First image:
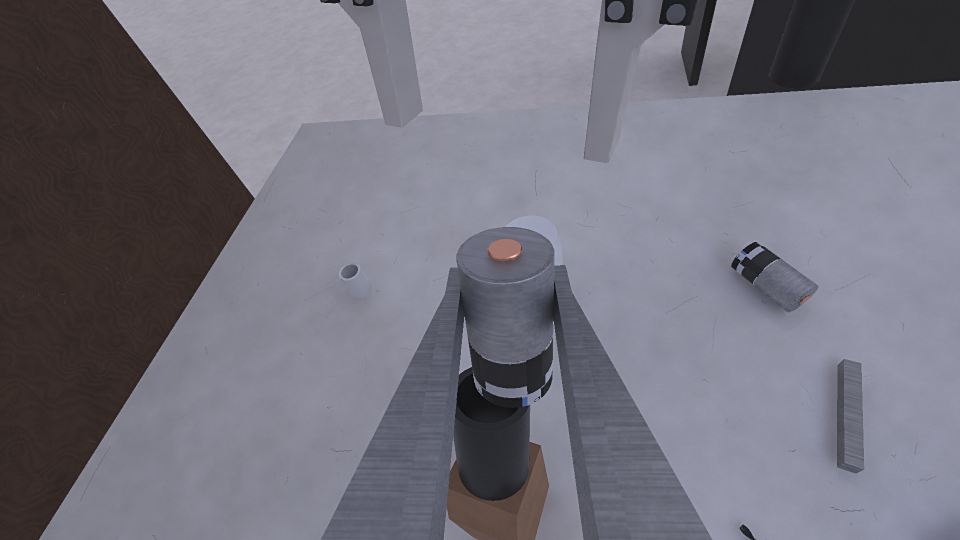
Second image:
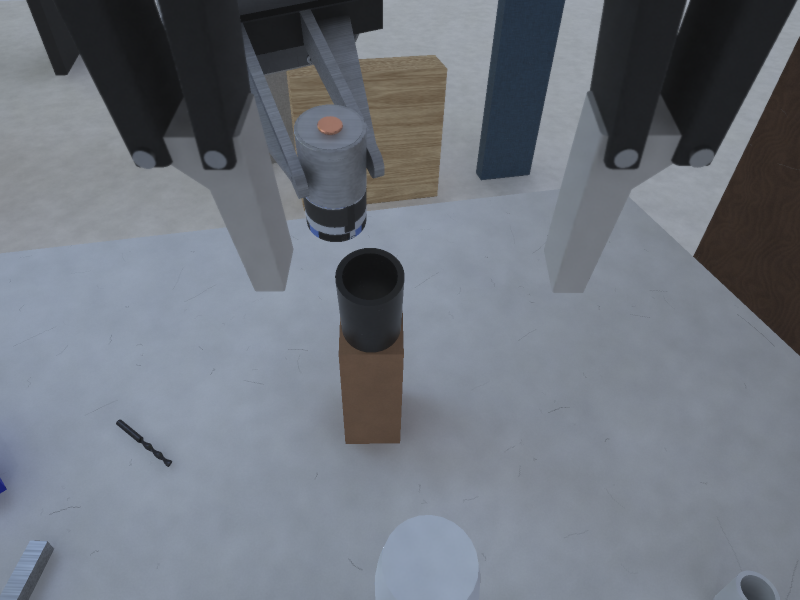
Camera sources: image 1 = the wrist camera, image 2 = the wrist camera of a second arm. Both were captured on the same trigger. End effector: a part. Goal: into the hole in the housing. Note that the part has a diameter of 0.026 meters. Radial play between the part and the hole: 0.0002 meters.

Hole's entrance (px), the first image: (488, 394)
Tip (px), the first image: (512, 375)
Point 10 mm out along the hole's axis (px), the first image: (487, 377)
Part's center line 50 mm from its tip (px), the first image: (504, 251)
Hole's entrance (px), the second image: (370, 276)
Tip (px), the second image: (336, 219)
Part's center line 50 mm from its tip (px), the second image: (330, 126)
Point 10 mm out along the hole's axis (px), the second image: (369, 264)
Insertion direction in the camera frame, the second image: [-0.03, 0.51, 0.86]
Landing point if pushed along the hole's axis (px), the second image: (340, 257)
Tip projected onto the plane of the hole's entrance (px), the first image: (513, 427)

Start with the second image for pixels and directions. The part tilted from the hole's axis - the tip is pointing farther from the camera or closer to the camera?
Closer

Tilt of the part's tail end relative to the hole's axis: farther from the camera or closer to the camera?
Farther

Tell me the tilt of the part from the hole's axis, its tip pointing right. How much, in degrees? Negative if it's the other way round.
-1.3

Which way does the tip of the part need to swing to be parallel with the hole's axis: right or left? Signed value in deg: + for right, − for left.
+1.3

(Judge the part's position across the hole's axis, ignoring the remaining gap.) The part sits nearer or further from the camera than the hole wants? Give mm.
Further, 11.9 mm.

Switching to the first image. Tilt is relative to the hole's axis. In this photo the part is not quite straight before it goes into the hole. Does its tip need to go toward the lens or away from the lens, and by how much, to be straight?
Toward the lens, 1.6°

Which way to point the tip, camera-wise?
Toward the camera.
